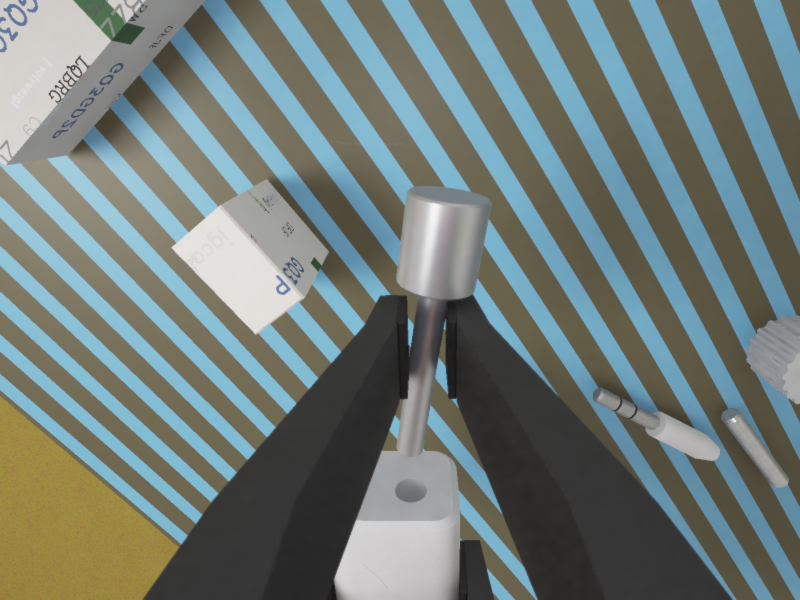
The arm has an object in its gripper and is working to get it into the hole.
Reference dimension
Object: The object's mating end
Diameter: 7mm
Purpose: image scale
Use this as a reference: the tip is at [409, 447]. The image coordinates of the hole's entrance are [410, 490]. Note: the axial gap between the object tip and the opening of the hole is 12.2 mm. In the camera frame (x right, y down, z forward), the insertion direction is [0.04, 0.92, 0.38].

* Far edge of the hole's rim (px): [410, 478]
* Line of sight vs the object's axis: 50°
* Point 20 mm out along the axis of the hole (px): [408, 428]
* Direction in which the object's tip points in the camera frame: [-0.12, 0.91, 0.40]
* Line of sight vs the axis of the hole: 46°
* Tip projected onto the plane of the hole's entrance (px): [410, 484]
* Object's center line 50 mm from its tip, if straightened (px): [403, 267]
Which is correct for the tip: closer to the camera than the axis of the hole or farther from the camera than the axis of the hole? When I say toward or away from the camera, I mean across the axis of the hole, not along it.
Farther
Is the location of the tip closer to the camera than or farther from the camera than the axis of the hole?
Farther
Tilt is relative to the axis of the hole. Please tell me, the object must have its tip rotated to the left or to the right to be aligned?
To the right.
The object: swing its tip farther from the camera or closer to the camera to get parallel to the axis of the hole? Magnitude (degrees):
Closer, 1°
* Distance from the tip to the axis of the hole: 2 mm
